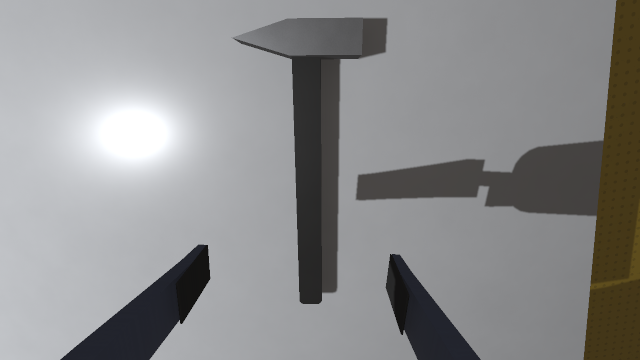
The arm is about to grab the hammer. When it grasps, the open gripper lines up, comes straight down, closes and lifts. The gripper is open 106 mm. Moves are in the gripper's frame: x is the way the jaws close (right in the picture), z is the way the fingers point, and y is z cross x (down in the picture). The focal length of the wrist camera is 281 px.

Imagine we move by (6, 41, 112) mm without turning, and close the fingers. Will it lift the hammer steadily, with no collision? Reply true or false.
false
